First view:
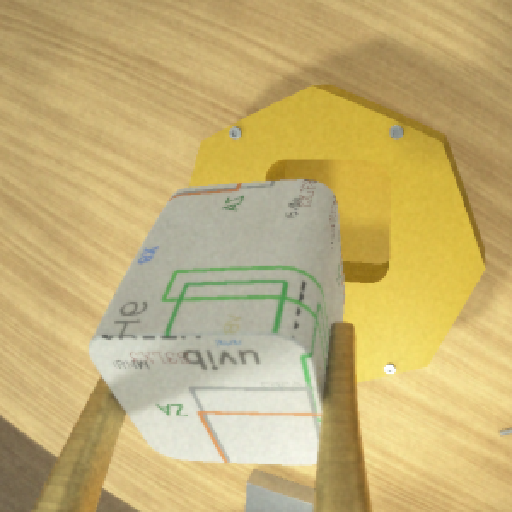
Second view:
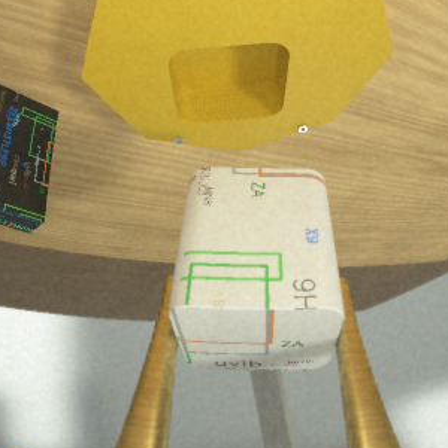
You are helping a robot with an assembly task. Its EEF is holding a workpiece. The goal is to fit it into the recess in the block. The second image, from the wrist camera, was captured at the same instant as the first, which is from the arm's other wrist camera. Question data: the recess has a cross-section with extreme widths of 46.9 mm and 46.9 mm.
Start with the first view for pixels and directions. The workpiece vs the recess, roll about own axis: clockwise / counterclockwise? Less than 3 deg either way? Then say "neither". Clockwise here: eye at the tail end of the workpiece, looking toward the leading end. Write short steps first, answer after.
Across its leading end, its midline runs from (183, 257) to (341, 251)
Matched to the recess, that would run from (183, 257) to (341, 251)
So it's rolled about 0°
So: neither
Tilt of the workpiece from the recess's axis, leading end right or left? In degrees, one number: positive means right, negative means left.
-9
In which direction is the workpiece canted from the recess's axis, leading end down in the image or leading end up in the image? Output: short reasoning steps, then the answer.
Leading end at (259, 254)
50 mm back along its center line: (215, 407)
If it were straight, that would be at (160, 350)
The difference has a component of 64.0 px down in the image
At about 4.35 px/mm, that's 64.0 / 4.35 = 14.7 mm
Its tail end leans asin(14.7 / 50) = 17° that way, so its leading end points up in the image
So: Up
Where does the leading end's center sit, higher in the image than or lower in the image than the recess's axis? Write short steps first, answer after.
Leading end at (259, 254), recess at (327, 222)
Gap along the axis ≈ 53.2 mm
Pushed straight in, it lands at (316, 202)
Its miss has a component of 19.2 px up in the image
Scale that way ≈ 2.61 px/mm
Offset = 19.2 / 2.61 = 7.4 mm
So: Higher
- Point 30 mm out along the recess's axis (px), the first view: (300, 250)
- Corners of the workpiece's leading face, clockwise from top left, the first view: (161, 189), (335, 177), (347, 312), (203, 314)
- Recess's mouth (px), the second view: (230, 87)
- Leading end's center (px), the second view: (257, 213)
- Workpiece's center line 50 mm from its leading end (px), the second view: (256, 342)
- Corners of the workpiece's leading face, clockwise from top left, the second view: (187, 165), (327, 167), (314, 249), (199, 248)
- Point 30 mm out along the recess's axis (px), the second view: (238, 149)
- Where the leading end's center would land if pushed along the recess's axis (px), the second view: (238, 97)
